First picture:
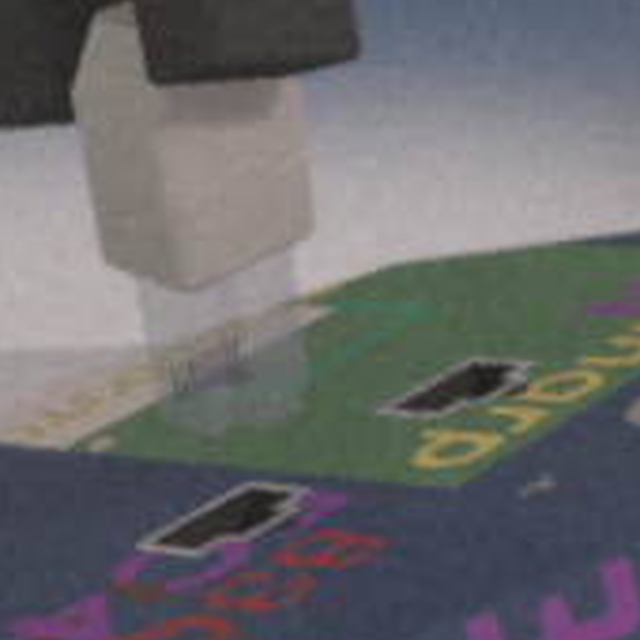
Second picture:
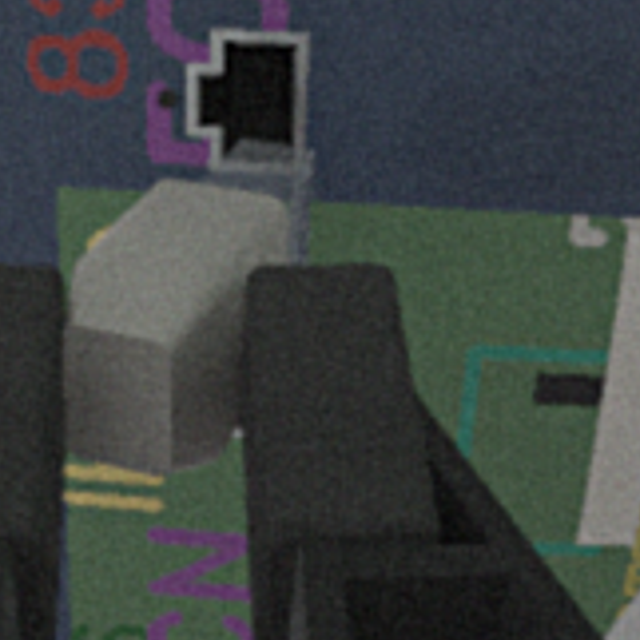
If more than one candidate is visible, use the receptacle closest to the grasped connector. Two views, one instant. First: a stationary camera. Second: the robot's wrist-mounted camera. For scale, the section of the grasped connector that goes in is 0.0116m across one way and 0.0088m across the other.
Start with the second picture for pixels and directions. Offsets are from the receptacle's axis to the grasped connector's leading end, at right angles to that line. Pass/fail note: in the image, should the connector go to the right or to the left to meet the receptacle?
To the left

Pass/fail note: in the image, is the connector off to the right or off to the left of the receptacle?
Off to the right

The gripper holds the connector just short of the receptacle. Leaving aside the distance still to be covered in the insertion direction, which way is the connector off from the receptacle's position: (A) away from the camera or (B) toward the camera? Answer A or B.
A

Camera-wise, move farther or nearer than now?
Nearer

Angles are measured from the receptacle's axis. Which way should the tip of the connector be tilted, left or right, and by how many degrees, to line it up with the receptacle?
Left, 14 degrees

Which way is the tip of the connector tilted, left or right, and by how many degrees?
Right, 14 degrees

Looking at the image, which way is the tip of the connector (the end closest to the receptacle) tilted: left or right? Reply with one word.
right
